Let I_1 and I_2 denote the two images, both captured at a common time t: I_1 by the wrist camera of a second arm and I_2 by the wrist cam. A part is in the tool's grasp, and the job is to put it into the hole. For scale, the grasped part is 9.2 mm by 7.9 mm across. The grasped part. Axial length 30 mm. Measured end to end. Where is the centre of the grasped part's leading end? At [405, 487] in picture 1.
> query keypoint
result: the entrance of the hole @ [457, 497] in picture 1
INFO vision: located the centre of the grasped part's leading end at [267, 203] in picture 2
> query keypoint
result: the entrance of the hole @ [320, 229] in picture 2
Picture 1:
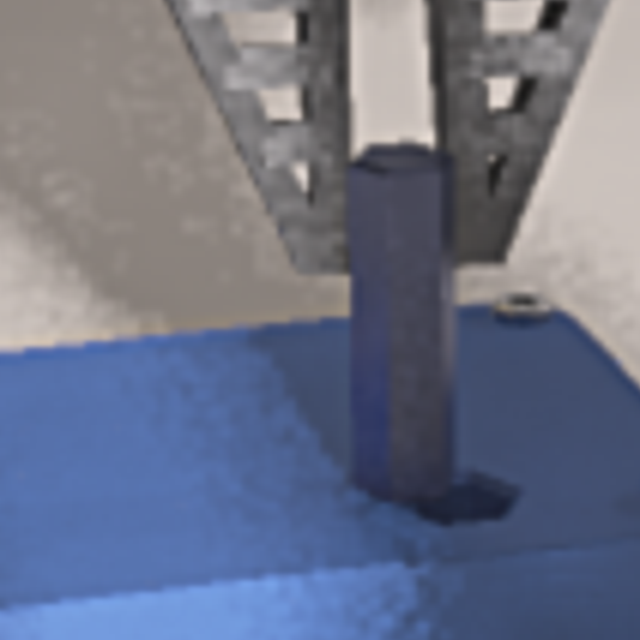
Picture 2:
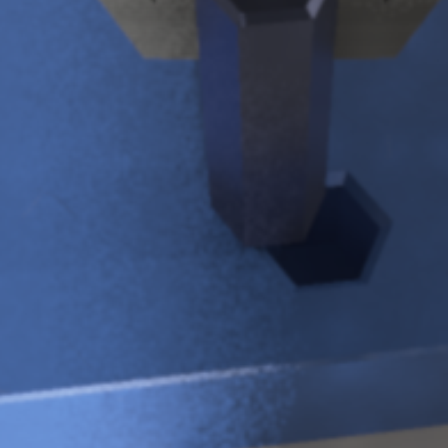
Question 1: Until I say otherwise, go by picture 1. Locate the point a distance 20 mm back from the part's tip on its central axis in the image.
[402, 268]

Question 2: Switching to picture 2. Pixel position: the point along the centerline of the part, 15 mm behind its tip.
[267, 100]

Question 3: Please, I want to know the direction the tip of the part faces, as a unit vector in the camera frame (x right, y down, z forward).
[0.00, 0.56, 0.83]

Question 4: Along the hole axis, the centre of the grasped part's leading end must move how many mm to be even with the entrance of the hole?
0.1 mm

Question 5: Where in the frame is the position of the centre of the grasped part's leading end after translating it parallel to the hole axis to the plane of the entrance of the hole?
[267, 204]

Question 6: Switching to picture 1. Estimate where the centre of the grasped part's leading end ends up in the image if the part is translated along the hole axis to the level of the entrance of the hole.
[405, 488]

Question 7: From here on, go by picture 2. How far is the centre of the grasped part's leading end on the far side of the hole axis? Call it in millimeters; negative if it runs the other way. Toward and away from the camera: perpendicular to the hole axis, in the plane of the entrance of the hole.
2.1

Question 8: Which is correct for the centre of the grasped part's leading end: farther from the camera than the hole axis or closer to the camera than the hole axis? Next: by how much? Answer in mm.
2.1 mm farther

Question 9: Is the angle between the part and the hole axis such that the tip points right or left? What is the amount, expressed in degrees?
0°

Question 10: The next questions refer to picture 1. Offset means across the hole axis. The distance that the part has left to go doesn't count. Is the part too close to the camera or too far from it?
Too far

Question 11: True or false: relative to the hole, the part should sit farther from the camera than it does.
False
